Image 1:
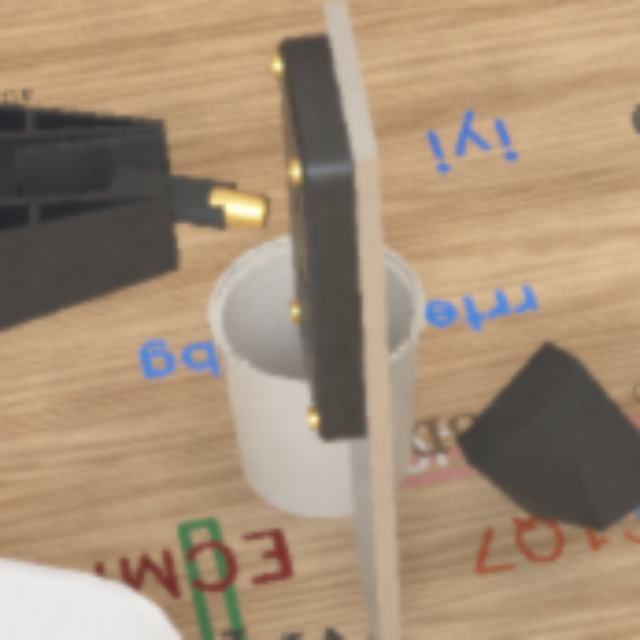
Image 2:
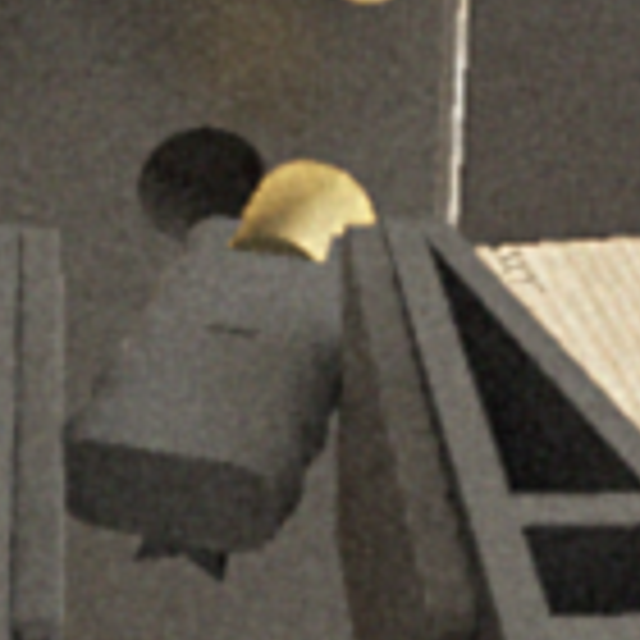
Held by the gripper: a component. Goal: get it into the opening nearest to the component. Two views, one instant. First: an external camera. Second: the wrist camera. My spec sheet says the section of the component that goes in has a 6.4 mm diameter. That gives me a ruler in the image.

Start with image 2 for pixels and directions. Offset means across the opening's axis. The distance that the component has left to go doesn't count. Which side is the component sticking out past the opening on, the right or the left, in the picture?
right
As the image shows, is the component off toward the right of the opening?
Yes
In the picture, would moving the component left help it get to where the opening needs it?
Yes
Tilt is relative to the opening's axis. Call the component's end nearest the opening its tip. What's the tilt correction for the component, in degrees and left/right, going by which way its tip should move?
20° left
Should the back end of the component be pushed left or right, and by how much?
Right, 20°
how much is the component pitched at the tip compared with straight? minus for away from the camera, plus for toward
-8°
